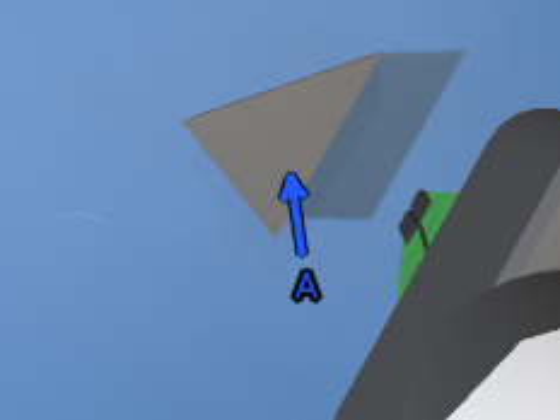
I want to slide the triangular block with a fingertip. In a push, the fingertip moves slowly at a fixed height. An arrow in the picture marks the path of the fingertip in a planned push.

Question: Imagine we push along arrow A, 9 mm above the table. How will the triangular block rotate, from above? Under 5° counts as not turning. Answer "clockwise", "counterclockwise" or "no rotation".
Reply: clockwise
